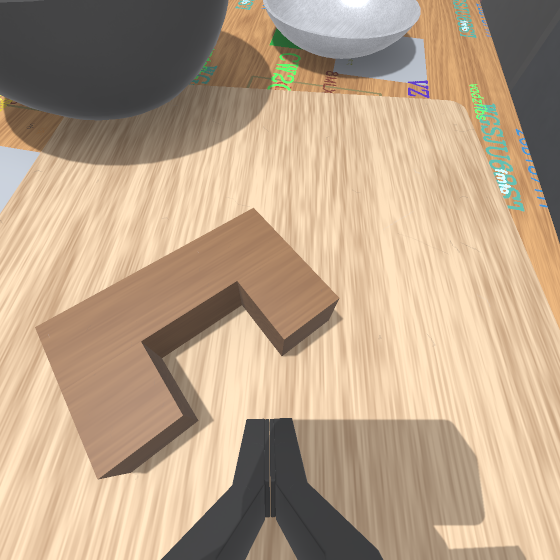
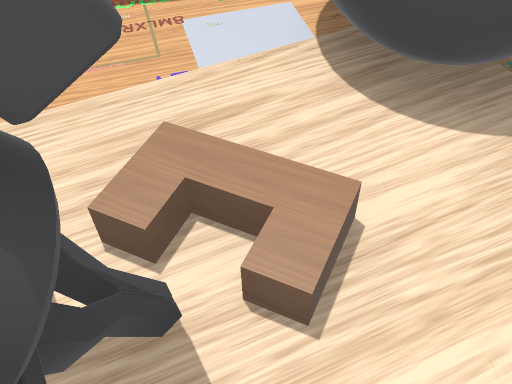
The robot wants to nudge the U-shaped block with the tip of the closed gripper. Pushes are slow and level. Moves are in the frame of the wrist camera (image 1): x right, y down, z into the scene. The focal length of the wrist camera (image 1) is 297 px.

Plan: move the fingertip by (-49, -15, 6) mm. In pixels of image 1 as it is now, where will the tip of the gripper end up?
(144, 388)

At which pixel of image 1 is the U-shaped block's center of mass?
(195, 316)

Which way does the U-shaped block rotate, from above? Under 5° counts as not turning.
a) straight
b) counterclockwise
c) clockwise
c

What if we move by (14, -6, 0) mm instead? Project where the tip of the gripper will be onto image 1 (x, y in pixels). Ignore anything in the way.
(307, 418)
